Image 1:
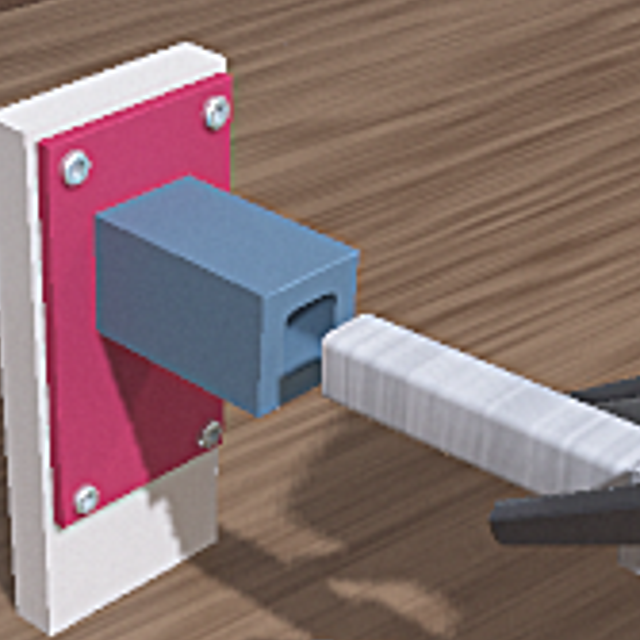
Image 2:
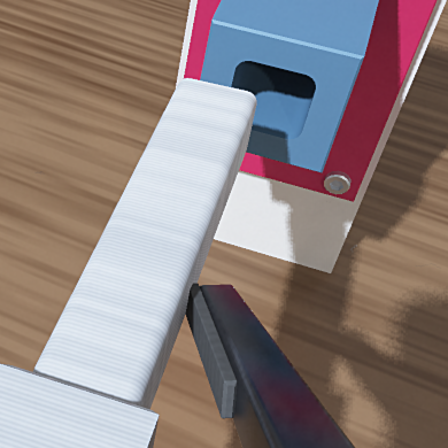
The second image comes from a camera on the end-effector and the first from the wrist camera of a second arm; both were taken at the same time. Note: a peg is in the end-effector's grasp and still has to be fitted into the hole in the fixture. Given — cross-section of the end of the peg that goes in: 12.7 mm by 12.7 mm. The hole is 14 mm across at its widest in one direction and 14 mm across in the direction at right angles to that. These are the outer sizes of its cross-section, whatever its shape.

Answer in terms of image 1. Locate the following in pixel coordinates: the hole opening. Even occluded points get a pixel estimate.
[309, 335]

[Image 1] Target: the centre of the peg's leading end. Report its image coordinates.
[345, 355]

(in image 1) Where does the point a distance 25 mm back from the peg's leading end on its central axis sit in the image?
[457, 404]

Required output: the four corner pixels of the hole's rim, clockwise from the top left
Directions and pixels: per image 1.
[285, 314], [337, 288], [332, 355], [282, 381]

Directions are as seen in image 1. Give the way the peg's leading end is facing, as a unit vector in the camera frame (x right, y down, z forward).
[-0.68, -0.42, 0.60]

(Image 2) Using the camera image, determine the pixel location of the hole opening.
[269, 101]

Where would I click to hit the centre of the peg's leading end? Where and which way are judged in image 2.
[212, 118]

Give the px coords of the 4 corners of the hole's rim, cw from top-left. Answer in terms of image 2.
[237, 57], [319, 77], [298, 142], [222, 122]

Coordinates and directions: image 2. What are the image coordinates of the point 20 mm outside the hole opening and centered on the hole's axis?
[243, 172]

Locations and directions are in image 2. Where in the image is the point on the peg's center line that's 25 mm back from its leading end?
[170, 215]

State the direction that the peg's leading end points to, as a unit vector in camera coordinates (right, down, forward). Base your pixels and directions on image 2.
[0.35, -0.67, 0.65]

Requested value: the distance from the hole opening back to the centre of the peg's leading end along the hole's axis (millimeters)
15

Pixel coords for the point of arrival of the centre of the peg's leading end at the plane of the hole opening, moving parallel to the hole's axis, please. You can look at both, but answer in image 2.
[234, 67]

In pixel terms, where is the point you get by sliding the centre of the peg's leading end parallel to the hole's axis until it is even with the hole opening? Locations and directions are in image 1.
[283, 325]

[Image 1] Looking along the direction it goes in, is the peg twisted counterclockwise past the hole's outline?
Yes.

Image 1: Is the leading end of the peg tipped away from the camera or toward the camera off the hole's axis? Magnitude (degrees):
1 degree away

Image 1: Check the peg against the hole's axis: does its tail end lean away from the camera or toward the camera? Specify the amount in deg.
1 degree toward

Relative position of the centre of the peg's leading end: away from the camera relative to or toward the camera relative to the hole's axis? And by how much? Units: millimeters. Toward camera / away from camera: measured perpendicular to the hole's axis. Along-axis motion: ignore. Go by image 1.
9 mm toward

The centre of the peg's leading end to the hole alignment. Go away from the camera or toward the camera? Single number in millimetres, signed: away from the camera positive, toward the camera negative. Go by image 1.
9

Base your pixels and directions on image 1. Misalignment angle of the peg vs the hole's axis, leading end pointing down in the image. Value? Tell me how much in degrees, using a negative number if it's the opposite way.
2
